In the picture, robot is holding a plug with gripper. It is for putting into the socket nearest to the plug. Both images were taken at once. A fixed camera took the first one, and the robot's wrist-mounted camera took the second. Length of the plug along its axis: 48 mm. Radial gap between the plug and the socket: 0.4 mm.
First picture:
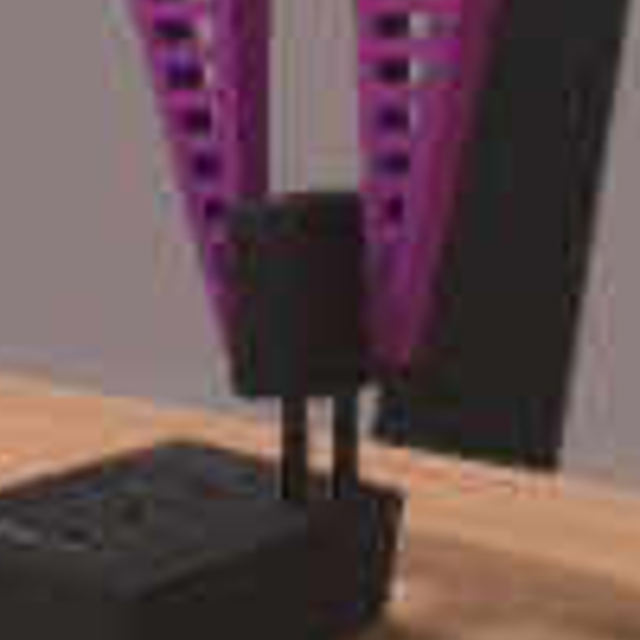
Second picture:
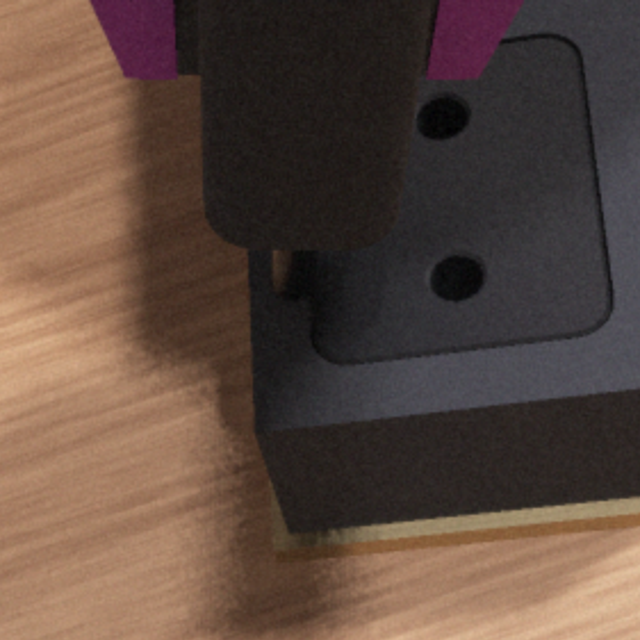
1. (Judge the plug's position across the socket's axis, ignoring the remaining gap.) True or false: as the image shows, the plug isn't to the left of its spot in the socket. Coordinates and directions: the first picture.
True
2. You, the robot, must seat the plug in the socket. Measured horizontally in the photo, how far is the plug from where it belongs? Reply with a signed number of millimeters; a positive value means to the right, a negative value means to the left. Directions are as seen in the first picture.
+14 mm
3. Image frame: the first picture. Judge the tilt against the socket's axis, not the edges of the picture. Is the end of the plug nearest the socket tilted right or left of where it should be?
right
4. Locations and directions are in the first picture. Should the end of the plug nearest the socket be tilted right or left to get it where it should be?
left
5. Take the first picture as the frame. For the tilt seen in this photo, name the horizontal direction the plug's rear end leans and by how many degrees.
Left, 9°
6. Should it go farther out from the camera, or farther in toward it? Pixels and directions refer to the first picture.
Farther out from the camera, 6 mm.
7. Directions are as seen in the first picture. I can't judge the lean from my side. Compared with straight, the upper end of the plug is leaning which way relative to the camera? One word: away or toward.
away
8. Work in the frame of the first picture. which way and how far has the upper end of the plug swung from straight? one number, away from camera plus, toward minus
+4°
